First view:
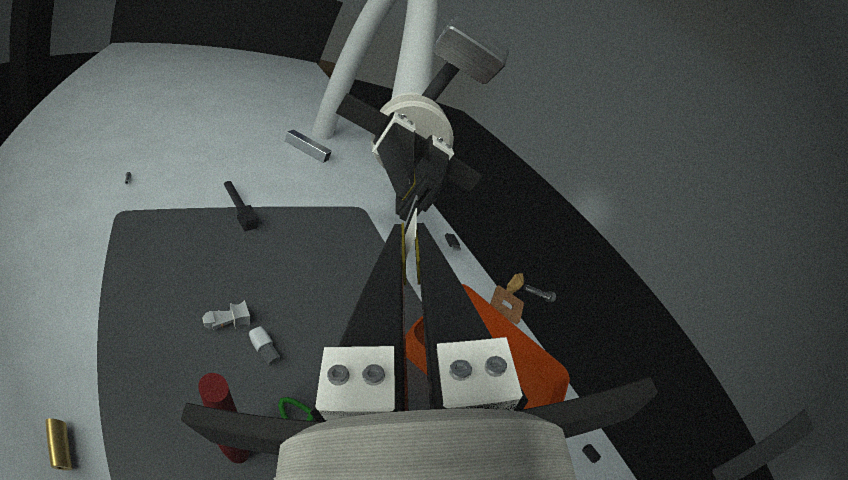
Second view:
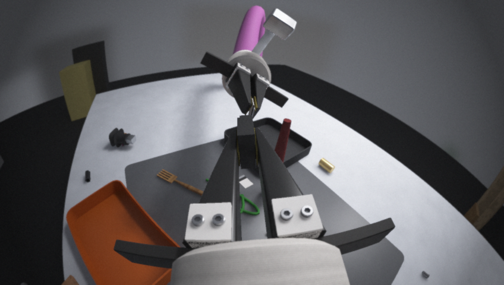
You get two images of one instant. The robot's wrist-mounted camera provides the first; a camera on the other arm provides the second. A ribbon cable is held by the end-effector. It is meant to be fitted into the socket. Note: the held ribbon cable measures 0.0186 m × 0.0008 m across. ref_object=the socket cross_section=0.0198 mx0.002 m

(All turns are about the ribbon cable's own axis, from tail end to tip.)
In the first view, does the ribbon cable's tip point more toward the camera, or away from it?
away
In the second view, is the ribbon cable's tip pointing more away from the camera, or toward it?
toward
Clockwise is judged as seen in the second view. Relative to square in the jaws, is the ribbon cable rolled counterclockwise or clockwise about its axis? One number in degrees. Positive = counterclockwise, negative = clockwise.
19
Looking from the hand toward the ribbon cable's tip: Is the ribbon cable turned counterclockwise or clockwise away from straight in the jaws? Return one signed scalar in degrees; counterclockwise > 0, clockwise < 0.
-19
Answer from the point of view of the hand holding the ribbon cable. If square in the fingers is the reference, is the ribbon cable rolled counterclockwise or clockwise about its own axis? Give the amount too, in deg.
19 degrees clockwise
